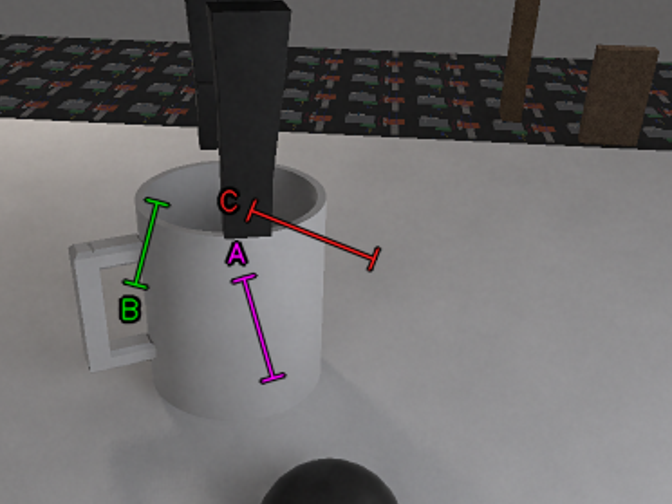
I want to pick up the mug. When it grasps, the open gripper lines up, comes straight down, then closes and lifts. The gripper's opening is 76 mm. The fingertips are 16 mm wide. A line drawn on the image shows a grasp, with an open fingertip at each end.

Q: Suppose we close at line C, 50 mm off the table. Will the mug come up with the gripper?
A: No.
